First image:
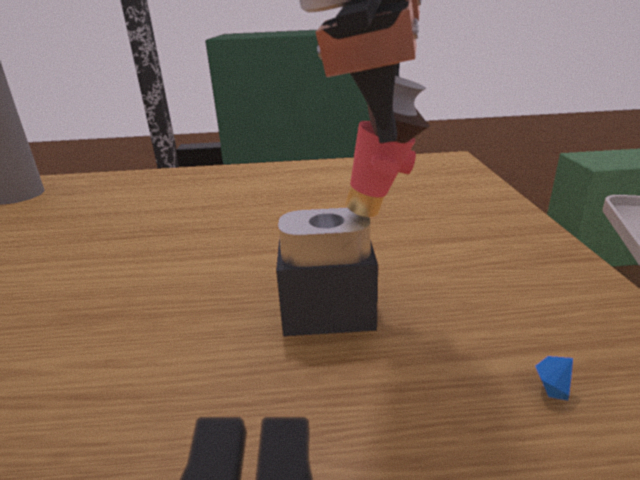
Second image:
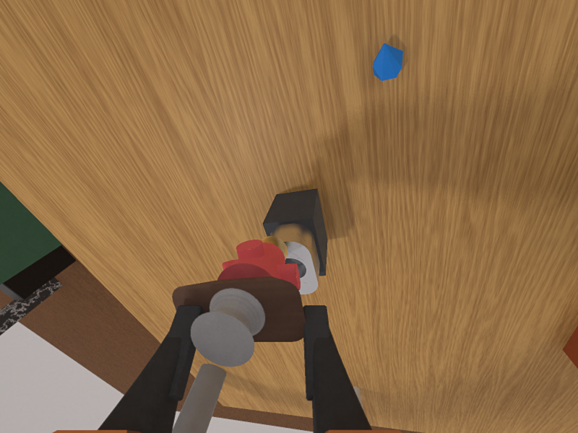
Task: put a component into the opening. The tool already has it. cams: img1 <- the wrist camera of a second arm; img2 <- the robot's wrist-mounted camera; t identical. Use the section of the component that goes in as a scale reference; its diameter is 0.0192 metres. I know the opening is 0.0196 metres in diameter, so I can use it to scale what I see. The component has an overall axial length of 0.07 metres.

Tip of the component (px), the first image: (361, 208)
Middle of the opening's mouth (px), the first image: (326, 220)
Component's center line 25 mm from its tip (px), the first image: (375, 167)
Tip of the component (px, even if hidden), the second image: (272, 250)
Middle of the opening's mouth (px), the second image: (291, 269)
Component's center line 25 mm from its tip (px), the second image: (261, 270)
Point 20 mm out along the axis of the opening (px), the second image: (286, 294)
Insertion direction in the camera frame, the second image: [0.17, -0.55, 0.82]
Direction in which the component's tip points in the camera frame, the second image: [0.17, -0.28, 0.94]
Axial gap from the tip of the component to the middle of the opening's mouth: 2.8 mm
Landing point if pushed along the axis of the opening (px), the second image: (273, 247)
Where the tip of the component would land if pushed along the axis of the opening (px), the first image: (361, 213)
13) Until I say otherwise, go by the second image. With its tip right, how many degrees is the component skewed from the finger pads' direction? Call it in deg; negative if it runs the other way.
+10
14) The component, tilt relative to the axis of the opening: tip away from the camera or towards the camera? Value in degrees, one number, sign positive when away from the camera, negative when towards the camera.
+16
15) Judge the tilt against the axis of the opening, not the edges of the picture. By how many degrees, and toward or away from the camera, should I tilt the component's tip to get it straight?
16 degrees, toward the camera.
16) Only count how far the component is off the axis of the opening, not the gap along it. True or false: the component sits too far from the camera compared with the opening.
False
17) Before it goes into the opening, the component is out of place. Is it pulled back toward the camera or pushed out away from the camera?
Pulled back
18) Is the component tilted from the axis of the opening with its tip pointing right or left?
Right
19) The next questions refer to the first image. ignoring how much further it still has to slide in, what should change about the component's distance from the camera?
make it closer
